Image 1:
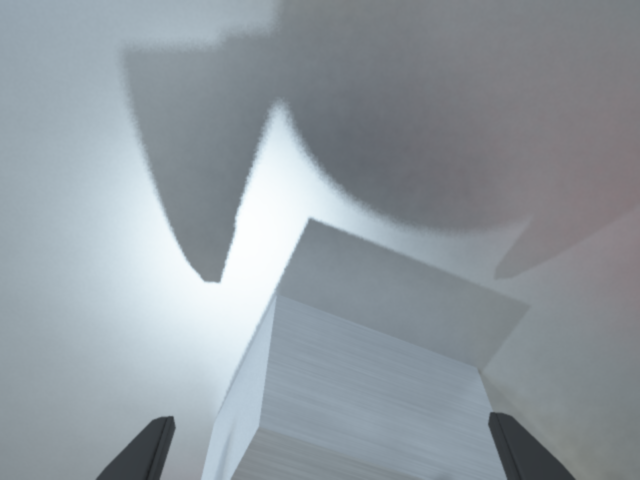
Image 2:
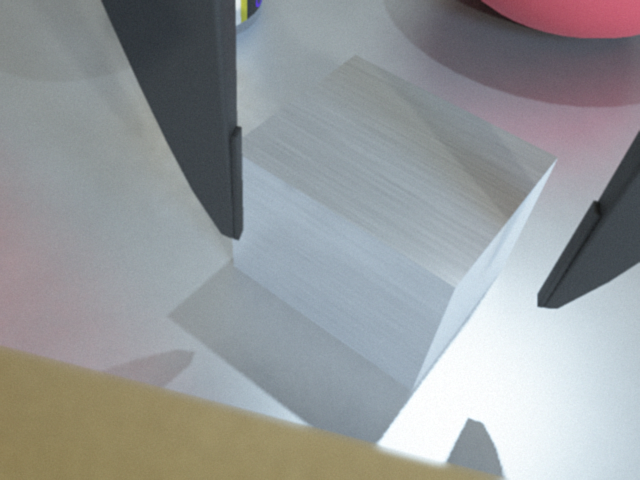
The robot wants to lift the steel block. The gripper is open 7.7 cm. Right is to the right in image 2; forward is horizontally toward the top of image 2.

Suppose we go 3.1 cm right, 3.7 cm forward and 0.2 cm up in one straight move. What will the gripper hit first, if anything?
The steel block
